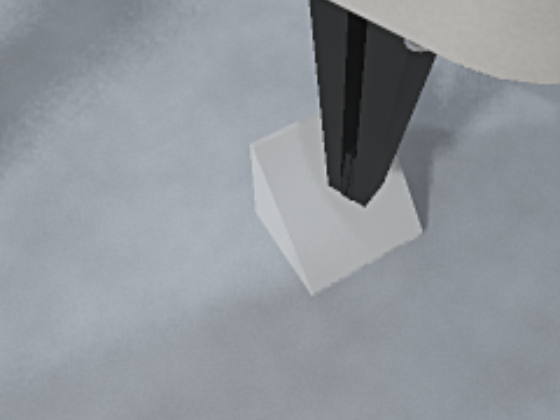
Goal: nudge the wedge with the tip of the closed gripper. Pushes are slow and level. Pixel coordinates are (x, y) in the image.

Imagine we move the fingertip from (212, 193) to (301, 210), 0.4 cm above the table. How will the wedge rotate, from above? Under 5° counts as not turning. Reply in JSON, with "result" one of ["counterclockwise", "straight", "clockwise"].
{"result": "counterclockwise"}
